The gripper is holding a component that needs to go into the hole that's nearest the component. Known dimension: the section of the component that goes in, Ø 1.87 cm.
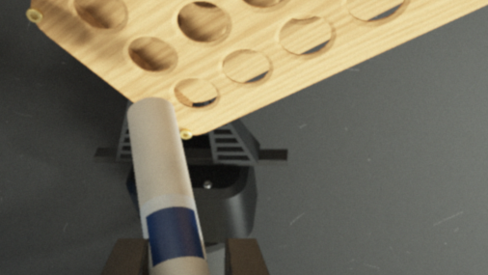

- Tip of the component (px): (150, 111)
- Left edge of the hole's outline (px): (127, 50)
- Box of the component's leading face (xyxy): [129, 96, 171, 125]
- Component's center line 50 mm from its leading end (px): (170, 222)
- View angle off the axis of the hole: 44°
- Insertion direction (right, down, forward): [0.10, -0.80, 0.60]
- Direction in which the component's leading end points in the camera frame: [-0.19, -0.79, 0.59]
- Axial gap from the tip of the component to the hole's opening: 23.5 mm
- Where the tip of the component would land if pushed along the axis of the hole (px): (159, 70)

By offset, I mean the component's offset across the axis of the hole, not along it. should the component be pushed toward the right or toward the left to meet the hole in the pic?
toward the left

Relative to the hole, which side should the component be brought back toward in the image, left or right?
Left

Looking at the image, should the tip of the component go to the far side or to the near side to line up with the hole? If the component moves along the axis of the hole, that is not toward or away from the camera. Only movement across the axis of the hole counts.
Near side

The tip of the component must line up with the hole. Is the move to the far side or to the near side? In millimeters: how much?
Near side, 6.3 mm
